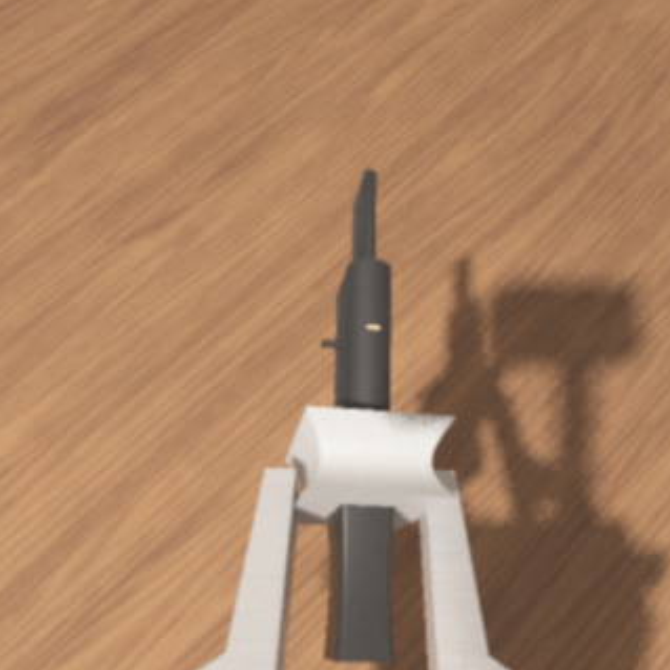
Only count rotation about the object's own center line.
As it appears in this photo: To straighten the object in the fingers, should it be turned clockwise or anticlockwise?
anticlockwise
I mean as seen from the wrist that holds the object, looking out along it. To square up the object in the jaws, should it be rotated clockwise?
no
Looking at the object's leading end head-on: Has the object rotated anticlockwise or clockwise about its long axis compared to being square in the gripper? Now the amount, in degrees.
10 degrees anticlockwise
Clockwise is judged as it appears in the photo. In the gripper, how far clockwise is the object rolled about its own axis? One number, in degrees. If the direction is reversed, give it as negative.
10
